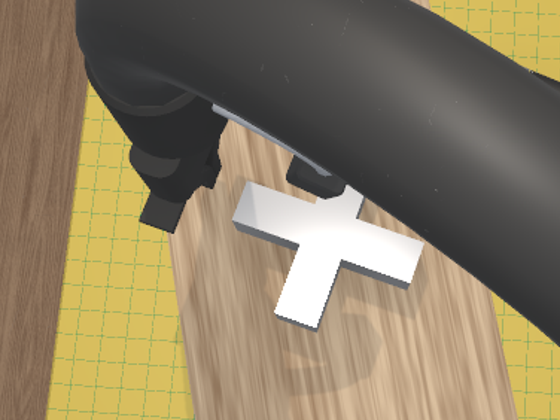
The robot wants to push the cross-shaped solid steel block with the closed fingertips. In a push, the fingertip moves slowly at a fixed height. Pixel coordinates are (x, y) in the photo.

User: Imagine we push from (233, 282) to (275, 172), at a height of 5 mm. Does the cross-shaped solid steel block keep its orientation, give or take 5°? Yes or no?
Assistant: No
